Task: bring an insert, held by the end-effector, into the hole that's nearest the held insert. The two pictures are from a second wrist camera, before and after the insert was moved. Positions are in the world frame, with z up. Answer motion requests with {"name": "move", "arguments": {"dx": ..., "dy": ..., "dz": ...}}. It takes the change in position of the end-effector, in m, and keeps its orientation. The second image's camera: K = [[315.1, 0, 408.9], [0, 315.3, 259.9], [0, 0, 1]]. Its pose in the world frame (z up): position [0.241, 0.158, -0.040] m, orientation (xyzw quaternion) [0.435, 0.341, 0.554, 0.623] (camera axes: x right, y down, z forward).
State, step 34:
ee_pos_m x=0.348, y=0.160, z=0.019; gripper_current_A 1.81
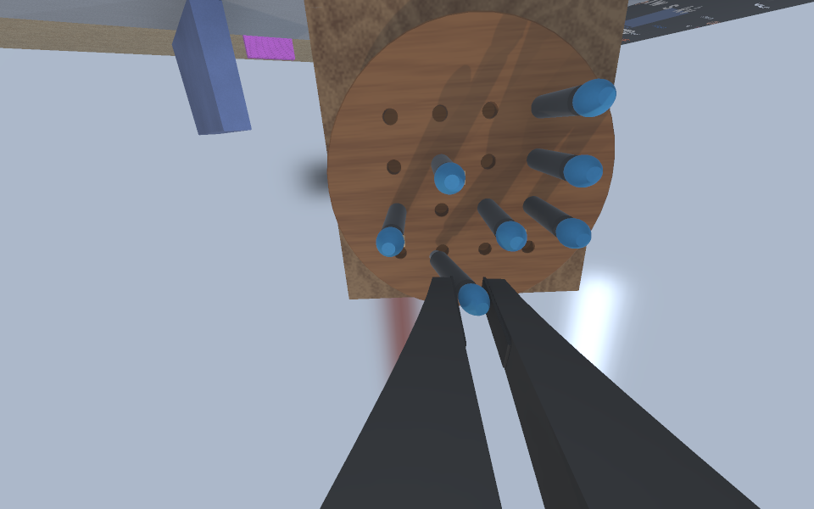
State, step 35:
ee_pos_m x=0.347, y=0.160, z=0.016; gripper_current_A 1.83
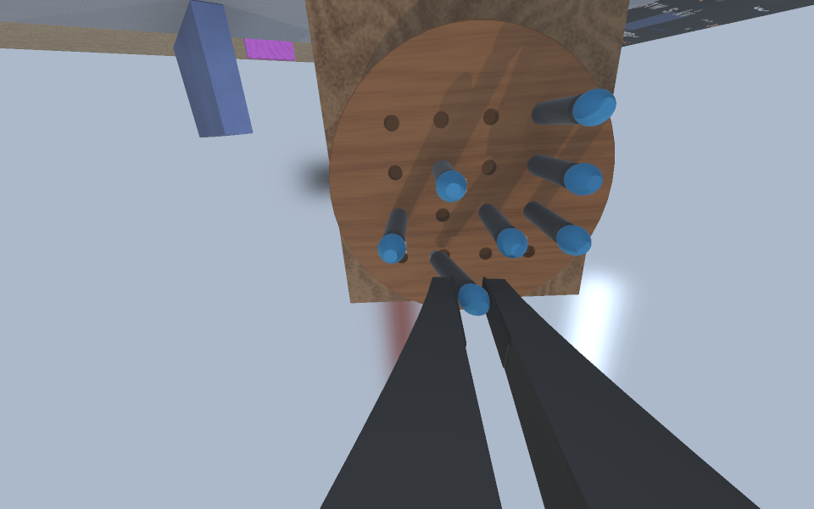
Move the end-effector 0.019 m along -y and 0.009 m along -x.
{"name": "move", "arguments": {"dx": -0.009, "dy": -0.019, "dz": 0.000}}
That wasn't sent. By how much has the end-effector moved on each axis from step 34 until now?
x=-0.001, y=0.000, z=-0.003
